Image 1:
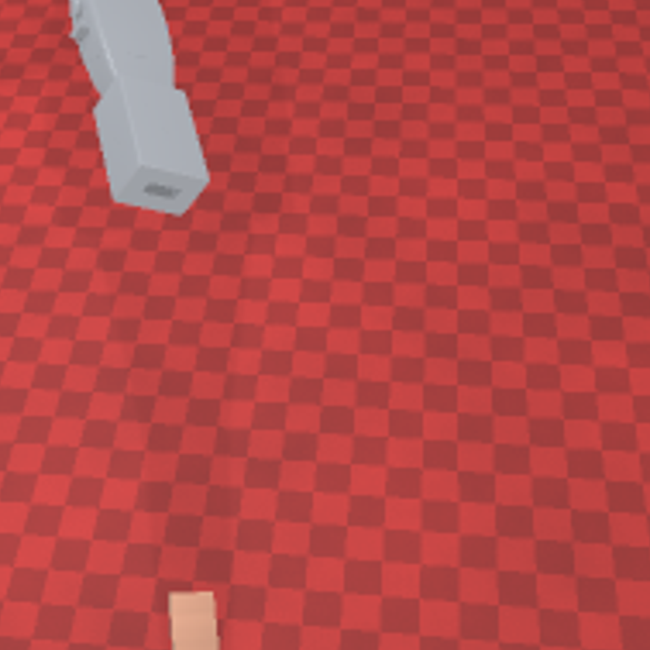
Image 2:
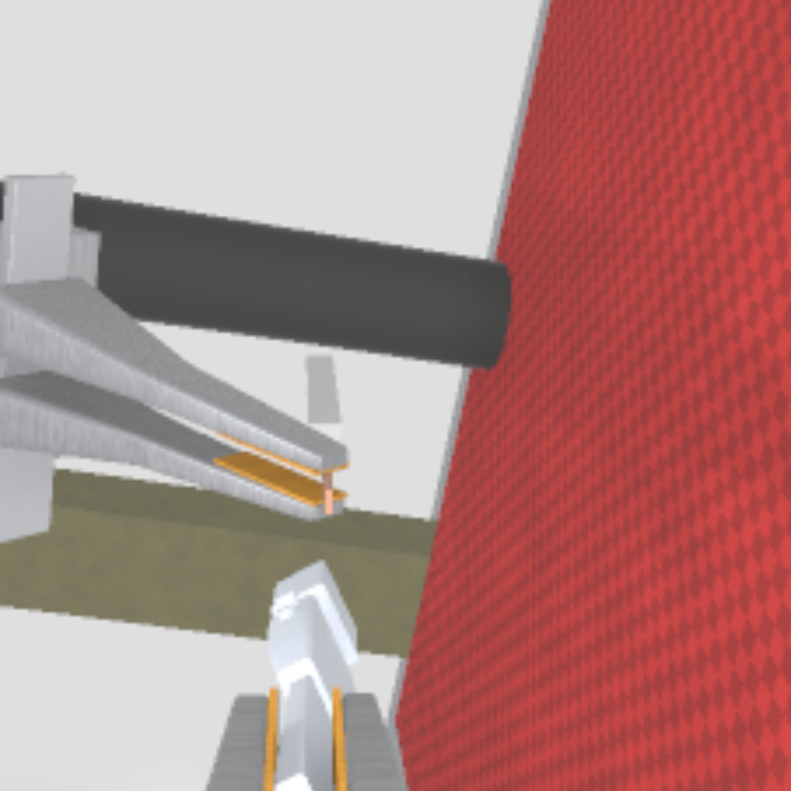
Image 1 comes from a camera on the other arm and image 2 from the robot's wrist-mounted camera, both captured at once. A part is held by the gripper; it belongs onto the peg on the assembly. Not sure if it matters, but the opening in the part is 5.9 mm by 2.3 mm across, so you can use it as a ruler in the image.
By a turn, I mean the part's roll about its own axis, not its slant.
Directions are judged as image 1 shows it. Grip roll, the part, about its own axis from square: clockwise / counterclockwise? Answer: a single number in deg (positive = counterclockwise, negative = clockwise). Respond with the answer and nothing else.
-26
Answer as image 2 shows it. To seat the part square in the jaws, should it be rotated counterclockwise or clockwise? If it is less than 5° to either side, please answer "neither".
clockwise
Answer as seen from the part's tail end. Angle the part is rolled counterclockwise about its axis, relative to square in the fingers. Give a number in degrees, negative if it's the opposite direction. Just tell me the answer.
26
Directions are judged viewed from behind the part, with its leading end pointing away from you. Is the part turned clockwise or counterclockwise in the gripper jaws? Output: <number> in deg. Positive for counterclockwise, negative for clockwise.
26
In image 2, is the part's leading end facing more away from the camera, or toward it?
away
